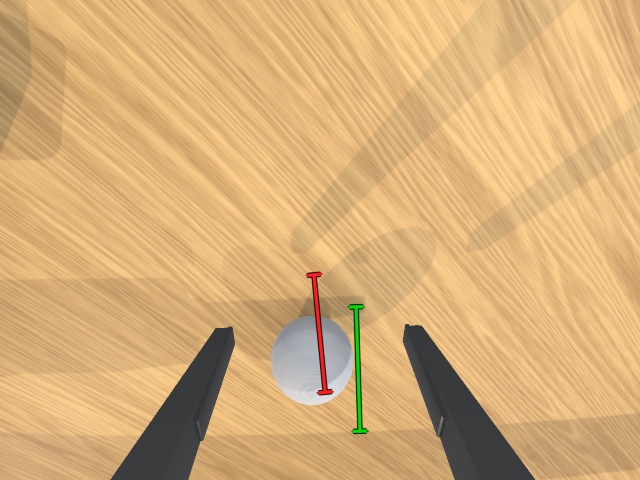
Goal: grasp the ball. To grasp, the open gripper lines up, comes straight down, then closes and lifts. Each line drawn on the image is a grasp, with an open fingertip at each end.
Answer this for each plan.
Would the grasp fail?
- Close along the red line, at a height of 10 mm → No.
